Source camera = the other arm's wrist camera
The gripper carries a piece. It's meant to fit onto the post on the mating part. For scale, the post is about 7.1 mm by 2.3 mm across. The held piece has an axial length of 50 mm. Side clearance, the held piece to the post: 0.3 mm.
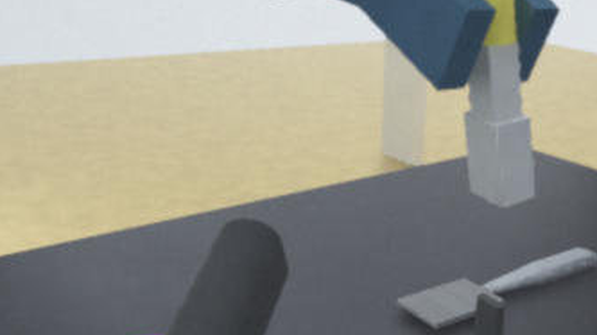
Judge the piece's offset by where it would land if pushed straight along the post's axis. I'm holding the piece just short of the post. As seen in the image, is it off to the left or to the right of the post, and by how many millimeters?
To the right, 1.1 mm
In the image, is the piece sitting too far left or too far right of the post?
Right
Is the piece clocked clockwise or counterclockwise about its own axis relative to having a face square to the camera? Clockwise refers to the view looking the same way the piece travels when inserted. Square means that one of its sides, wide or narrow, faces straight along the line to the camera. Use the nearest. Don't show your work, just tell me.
counterclockwise
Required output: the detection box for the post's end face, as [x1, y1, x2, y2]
[480, 293, 501, 304]
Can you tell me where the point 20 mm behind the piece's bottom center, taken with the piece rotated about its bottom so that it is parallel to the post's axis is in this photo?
(508, 99)
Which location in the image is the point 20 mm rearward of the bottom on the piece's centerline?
(495, 101)
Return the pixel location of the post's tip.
(490, 298)
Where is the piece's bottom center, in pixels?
(502, 194)
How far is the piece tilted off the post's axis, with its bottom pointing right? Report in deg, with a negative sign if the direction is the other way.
+7
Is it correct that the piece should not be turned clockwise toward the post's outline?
Yes
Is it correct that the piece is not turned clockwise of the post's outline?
No
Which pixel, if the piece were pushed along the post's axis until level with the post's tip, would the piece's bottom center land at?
(496, 288)
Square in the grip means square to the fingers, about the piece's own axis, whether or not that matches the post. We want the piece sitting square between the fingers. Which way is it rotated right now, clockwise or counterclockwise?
Right now it's rotated clockwise, by 8°.
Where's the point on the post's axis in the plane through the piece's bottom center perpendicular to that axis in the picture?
(496, 202)
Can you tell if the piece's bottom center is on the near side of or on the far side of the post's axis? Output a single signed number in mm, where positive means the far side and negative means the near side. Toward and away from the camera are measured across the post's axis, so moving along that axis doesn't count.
+4.8
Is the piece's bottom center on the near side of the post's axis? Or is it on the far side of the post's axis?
far side
